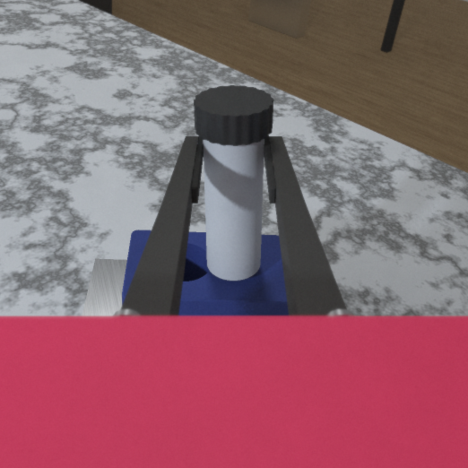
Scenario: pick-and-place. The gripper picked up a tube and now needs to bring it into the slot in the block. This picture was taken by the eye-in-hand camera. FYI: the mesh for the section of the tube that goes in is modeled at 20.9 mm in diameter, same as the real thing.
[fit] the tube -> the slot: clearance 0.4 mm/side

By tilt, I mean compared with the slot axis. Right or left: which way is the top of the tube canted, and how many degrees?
Left, 6 degrees
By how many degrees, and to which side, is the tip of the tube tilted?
6° to the right
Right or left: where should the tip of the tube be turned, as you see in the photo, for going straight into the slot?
left
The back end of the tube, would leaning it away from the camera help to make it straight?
No
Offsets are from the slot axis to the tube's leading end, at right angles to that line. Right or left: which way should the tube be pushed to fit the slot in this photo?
It should be pushed to the left.
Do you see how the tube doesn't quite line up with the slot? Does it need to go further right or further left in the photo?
It needs to go further left.
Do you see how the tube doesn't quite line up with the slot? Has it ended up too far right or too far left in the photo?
It's ended up too far right.
